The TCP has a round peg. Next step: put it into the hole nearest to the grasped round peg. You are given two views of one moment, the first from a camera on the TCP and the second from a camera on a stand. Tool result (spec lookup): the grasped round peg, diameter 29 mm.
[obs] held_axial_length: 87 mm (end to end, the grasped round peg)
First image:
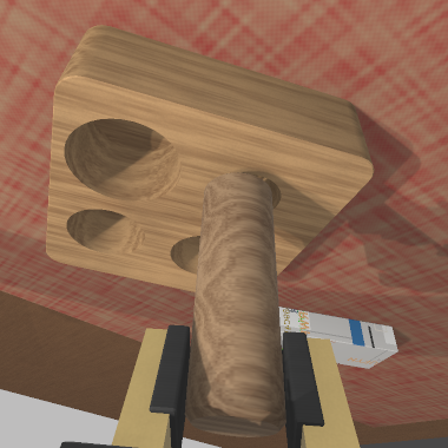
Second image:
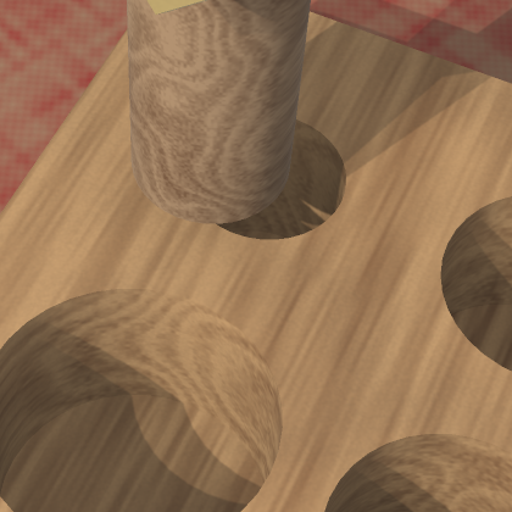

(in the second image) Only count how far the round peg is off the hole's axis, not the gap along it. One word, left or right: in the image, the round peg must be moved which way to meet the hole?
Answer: right
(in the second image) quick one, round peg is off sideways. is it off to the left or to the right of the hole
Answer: to the left
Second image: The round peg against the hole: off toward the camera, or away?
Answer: toward the camera
